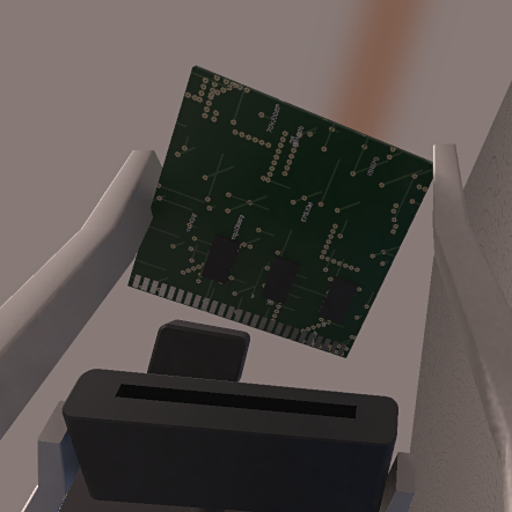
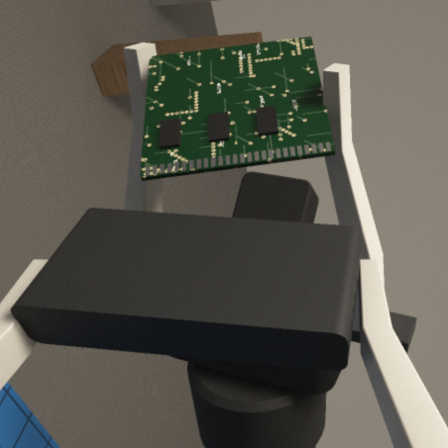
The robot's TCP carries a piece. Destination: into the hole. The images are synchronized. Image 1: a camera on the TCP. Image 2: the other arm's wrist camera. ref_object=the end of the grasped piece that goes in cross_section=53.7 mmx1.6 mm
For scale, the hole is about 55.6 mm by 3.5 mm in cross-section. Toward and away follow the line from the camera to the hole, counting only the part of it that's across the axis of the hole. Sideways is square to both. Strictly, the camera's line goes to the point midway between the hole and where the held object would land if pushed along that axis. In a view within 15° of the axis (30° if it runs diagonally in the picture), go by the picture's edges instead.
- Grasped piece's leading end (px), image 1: (241, 321)
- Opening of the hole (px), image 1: (239, 401)
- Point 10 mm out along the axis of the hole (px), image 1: (238, 375)
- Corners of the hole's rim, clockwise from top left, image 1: (121, 383), (356, 405), (355, 418), (114, 396)
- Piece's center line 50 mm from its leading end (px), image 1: (312, 140)
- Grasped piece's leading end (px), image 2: (239, 166)
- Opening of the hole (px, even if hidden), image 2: (223, 232)
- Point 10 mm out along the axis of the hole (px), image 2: (233, 210)
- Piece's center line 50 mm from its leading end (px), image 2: (232, 58)
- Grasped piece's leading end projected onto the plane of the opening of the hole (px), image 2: (224, 196)
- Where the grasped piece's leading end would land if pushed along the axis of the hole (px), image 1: (242, 359)
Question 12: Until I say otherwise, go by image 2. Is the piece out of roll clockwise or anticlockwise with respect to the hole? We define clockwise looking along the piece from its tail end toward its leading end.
Clockwise
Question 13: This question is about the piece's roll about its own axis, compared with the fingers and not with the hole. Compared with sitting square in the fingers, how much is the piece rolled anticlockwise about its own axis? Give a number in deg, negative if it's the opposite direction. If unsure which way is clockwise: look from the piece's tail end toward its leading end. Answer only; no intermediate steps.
3.1
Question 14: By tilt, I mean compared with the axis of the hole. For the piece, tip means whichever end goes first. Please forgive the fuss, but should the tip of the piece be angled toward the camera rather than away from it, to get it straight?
Yes
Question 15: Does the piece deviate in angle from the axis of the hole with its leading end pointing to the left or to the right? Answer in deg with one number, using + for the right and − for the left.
19.2
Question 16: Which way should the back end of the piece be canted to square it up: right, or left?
It should be canted right.
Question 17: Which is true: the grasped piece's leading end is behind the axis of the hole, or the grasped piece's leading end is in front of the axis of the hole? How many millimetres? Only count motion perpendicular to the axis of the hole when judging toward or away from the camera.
In front, 11.5 mm
